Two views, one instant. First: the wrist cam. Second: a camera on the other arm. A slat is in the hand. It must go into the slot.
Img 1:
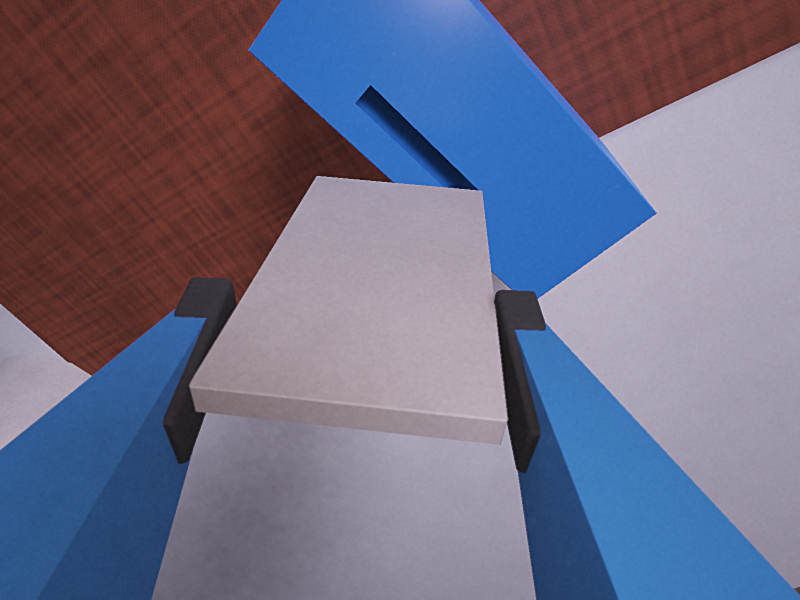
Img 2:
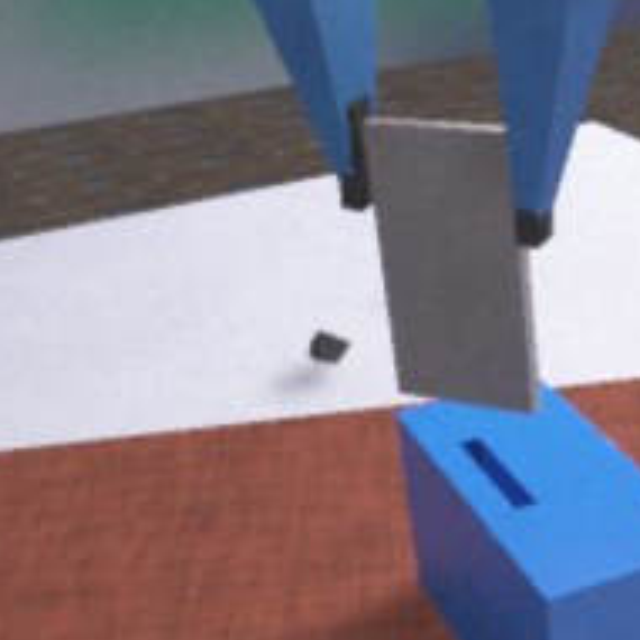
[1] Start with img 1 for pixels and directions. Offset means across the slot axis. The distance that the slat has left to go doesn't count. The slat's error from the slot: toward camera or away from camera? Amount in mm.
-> Away from camera, 3.9 mm.

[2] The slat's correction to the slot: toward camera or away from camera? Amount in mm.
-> Toward camera, 3.9 mm.

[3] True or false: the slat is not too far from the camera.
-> False

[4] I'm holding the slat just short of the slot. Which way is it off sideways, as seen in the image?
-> Left.

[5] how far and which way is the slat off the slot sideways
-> 3.0 mm left

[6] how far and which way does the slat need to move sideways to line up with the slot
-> 3.0 mm right

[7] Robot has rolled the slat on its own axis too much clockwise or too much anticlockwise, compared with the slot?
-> anticlockwise

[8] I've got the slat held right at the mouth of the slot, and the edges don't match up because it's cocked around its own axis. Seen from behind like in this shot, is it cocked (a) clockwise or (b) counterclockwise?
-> b

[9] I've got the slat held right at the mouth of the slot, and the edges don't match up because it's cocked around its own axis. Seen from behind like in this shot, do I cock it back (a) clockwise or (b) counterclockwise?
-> a
